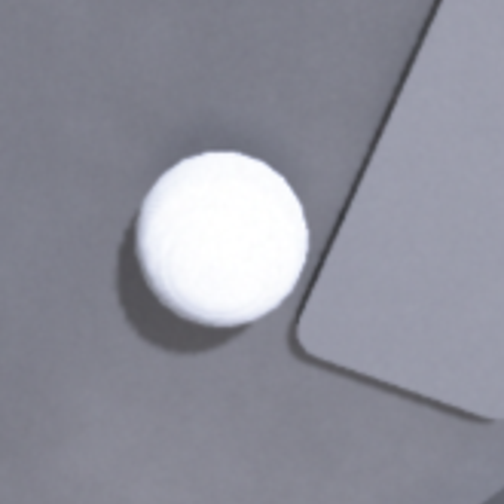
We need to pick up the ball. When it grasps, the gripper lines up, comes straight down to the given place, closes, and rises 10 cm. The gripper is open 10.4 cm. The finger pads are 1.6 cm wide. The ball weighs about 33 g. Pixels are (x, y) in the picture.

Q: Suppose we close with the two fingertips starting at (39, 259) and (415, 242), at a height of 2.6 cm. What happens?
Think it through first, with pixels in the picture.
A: Way in: clear.
The fingers overlap it by 2.1 cm from their tips.
Width at the pads: 4.6 cm
Once gripped, the pads press on it about 10° from head-on.
Weight: about 33 g
Center of mass: (221, 240), 0.2 cm horizontally from the middle of where it's gripped
The pads can hold that.
Answer: It's held firmly, and lifts cleanly.
